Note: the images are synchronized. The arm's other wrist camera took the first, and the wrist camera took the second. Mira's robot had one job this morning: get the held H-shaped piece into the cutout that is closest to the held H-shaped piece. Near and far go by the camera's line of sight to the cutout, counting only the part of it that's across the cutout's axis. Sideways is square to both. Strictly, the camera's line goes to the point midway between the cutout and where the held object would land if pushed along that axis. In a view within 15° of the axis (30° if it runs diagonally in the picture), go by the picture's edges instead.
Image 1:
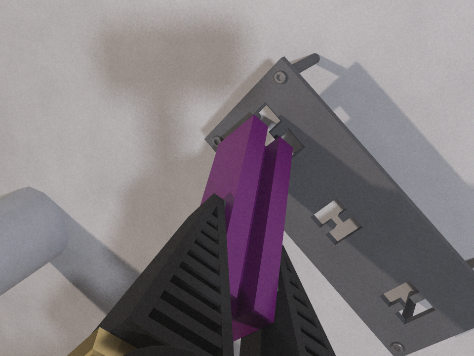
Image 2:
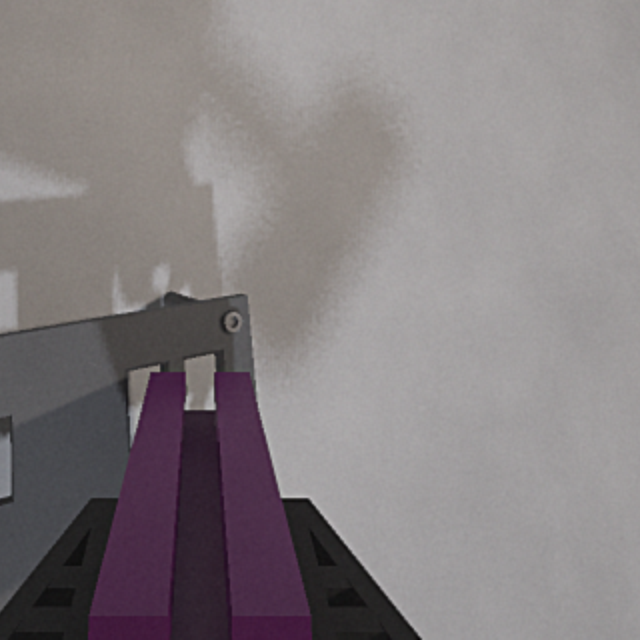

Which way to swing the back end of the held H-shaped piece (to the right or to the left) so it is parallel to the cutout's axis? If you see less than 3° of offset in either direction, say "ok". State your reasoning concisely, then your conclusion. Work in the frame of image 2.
Leading end at (199, 425)
50 mm back along its center line: (199, 548)
If it were straight, that would be at (326, 519)
The difference has a component of 115.6 px to the left
At about 5.72 px/mm, that's 115.6 / 5.72 = 20.2 mm
Its back end leans asin(20.2 / 50) = 24° that way, so its leading end points to the right
So: right

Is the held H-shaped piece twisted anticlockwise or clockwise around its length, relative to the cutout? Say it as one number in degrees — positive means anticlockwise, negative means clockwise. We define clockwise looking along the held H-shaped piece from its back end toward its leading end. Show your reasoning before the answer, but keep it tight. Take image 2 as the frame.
Across its leading end, its midline runs from (149, 425) to (250, 425)
Matched to the cutout, that would run from (149, 430) to (249, 421)
So it's rolled about 5° clockwise
So: -5

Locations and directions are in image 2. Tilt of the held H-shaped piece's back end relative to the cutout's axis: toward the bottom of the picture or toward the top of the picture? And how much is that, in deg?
down, 2°

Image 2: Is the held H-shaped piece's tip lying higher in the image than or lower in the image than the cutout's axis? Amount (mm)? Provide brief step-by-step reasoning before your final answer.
Leading end at (199, 425), cutout at (179, 417)
Gap along the axis ≈ 8.5 mm
Pushed straight in, it lands at (185, 415)
Its miss has a component of 1.1 px toward the top of the picture
Scale that way ≈ 4.64 px/mm
Offset = 1.1 / 4.64 = 0.2 mm
So: higher, 0.2 mm

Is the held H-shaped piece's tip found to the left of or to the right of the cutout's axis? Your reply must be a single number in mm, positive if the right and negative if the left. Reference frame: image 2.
1.6
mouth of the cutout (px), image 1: (266, 142)
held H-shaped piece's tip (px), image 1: (255, 145)
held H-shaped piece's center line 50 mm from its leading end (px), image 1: (237, 230)
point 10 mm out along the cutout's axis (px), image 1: (256, 149)
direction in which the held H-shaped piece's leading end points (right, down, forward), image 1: [0.16, -0.65, 0.75]
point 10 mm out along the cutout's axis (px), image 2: (196, 430)
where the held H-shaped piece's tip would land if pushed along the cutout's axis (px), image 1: (263, 139)

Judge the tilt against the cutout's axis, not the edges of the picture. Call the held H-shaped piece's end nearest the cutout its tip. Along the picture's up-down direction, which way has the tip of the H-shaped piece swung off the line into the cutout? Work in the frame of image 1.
Upward
